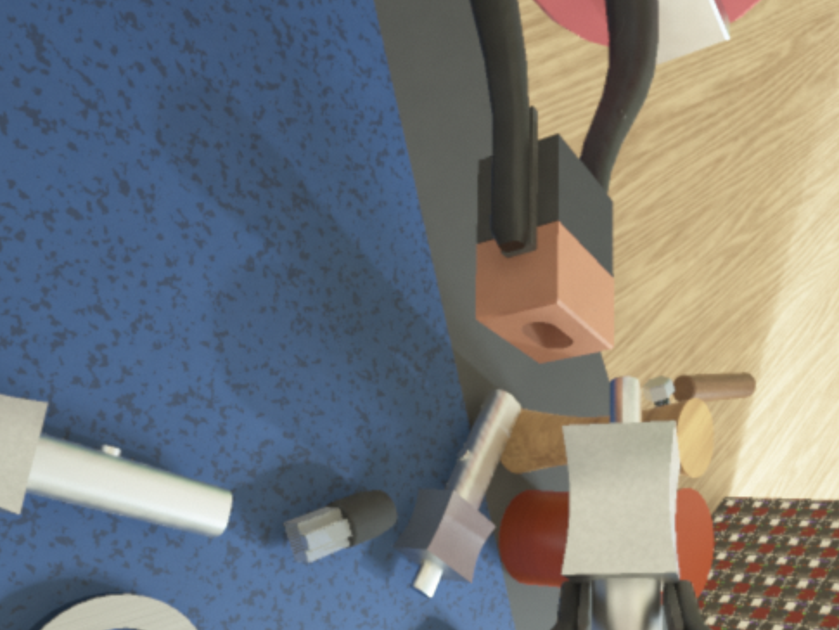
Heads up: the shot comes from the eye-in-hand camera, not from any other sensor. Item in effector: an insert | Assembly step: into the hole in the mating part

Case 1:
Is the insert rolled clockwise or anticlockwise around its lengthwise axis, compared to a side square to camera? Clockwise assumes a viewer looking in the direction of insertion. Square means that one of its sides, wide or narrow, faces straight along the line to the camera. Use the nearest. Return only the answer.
Anticlockwise

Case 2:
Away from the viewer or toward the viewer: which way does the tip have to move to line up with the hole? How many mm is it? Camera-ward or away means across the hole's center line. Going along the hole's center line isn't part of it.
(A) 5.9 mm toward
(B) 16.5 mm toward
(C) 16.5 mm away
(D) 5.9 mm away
B

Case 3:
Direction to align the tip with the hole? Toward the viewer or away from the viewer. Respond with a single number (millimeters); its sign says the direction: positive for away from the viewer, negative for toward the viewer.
-16.5

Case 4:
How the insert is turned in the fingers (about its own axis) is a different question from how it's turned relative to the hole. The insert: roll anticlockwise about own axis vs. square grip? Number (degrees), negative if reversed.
+7

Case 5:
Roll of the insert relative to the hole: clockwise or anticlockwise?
Clockwise
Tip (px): (625, 386)
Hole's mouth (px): (547, 336)
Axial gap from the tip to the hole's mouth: 1.1 mm
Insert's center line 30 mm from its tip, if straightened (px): (626, 567)
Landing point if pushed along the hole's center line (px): (625, 379)
